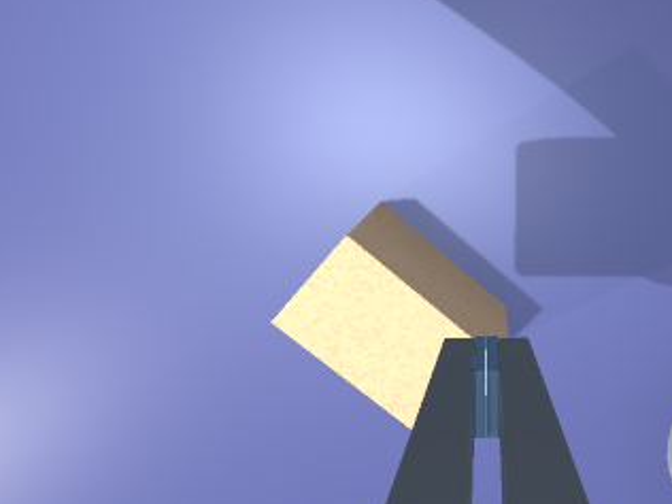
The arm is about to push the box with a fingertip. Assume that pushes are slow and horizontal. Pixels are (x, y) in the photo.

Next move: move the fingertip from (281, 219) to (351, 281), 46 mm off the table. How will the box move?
It slides along with almost no turn.
